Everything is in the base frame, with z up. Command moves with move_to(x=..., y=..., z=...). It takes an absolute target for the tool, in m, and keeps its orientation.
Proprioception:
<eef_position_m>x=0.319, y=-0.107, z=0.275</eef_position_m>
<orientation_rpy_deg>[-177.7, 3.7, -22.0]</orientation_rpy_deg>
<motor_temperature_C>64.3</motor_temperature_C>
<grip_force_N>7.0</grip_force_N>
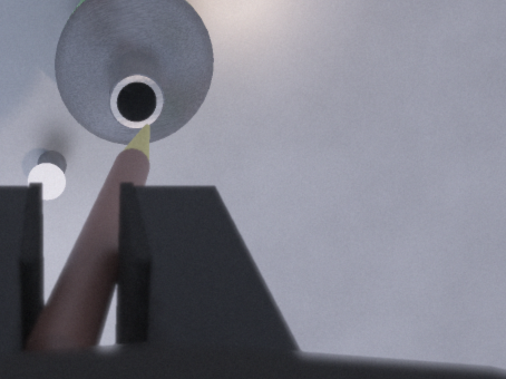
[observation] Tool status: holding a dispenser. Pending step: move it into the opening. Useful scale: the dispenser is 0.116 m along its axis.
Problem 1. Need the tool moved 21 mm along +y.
move_to(x=0.319, y=-0.086, z=0.275)
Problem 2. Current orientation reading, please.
[-177.7, 3.7, -22.0]
